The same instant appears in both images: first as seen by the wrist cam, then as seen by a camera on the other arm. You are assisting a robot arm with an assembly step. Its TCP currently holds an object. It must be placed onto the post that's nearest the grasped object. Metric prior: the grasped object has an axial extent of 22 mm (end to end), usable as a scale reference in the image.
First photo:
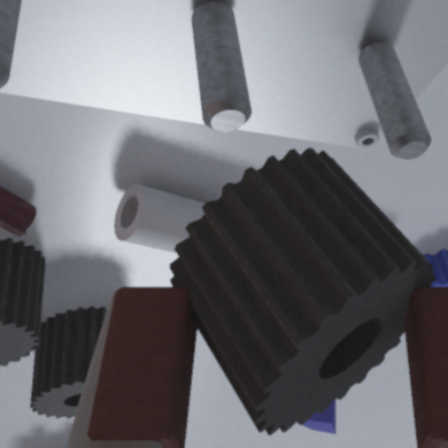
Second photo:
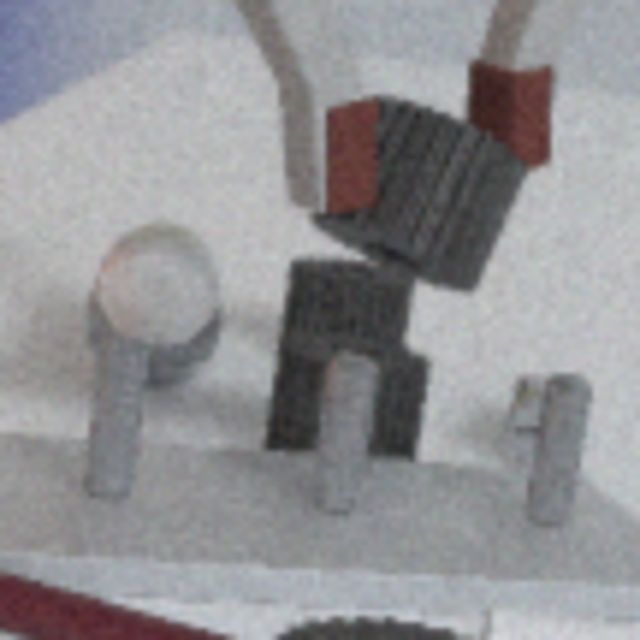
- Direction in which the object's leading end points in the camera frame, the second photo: [-0.40, 0.92, -0.07]
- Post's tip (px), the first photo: (228, 121)

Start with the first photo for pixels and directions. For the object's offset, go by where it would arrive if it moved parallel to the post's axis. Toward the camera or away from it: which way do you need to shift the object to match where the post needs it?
Toward

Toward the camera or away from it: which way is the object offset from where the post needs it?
Away

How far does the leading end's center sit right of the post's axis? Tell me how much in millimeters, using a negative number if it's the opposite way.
2.3

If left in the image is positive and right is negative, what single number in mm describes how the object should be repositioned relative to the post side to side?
+2.3 mm

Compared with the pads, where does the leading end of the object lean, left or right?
Left
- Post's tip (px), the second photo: (354, 358)
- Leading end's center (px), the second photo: (392, 255)
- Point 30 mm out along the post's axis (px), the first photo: (254, 300)
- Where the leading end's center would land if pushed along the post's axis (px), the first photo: (243, 129)
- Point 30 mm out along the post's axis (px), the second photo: (381, 178)
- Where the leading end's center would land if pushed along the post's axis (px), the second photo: (376, 361)
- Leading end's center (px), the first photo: (259, 225)

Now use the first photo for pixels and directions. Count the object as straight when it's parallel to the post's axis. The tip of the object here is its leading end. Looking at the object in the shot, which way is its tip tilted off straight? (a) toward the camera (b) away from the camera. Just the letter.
b

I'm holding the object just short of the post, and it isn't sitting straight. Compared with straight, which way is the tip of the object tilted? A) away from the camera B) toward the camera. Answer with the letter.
A
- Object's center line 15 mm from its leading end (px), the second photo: (429, 172)

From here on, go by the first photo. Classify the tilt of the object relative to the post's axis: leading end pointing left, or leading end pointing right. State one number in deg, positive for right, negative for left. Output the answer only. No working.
-24.5

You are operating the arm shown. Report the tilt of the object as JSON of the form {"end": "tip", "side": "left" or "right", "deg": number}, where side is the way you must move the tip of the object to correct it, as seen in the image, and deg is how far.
{"end": "tip", "side": "right", "deg": 24.5}
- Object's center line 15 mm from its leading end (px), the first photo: (319, 306)

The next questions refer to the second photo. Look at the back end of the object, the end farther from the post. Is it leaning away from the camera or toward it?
Away

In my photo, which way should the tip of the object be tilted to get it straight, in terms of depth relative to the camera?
Away from the camera
